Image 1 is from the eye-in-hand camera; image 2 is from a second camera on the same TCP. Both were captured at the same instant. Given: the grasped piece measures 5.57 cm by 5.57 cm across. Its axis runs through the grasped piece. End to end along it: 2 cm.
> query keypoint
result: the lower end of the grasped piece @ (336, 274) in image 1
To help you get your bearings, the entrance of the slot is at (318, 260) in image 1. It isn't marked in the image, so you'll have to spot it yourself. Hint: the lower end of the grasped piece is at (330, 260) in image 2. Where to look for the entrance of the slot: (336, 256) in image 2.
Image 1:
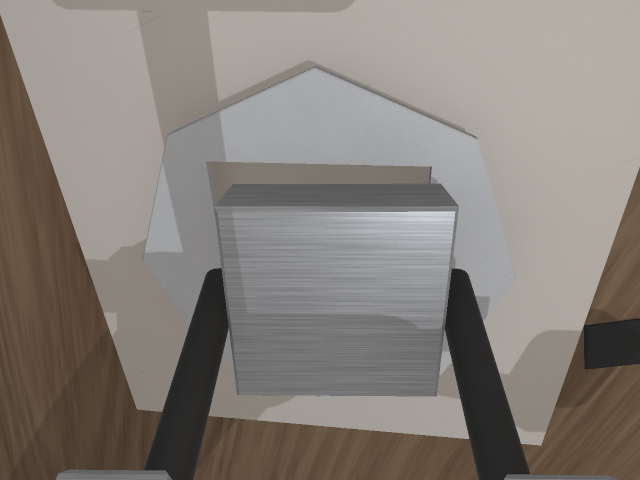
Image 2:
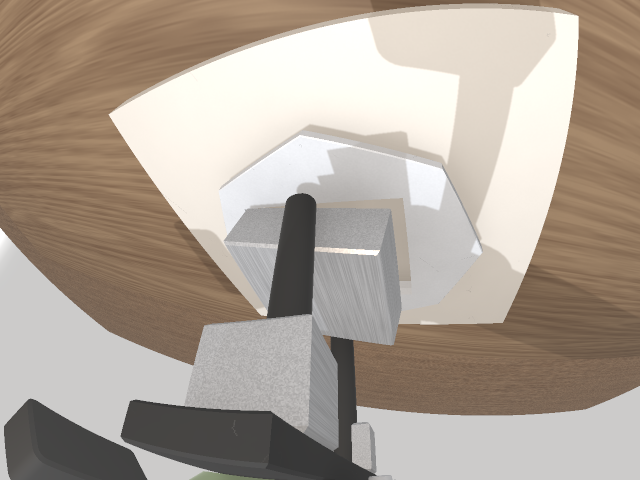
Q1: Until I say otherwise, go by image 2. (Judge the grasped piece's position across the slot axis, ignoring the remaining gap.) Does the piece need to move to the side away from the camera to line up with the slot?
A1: Yes
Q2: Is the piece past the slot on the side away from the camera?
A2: No
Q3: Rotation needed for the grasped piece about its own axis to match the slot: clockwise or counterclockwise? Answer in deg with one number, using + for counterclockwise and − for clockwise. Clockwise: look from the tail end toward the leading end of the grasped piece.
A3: 0.0
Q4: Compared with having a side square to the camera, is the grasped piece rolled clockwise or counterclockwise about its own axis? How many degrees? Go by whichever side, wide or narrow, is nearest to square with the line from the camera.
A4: counterclockwise, 28.0°
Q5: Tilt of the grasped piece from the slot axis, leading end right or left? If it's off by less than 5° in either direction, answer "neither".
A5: right
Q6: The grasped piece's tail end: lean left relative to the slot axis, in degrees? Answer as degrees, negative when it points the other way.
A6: 7.4
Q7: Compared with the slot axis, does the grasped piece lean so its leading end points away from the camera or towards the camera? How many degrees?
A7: away, 2.9°
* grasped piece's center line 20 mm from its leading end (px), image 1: (336, 311)
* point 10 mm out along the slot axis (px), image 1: (314, 279)
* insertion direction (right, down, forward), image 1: [0.11, -0.48, 0.87]
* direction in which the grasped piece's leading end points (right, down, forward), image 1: [0.02, -0.40, 0.92]
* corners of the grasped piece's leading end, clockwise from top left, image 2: (251, 208), (388, 209), (399, 305), (293, 292)
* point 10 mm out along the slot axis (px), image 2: (332, 275)
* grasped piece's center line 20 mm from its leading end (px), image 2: (314, 299)
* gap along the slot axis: 6.9 mm
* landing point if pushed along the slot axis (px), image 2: (333, 247)
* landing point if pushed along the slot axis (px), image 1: (338, 262)
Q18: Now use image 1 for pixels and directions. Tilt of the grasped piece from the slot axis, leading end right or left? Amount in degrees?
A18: left, 4.2°
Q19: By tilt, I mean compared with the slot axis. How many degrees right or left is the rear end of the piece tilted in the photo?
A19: 4.2° right.
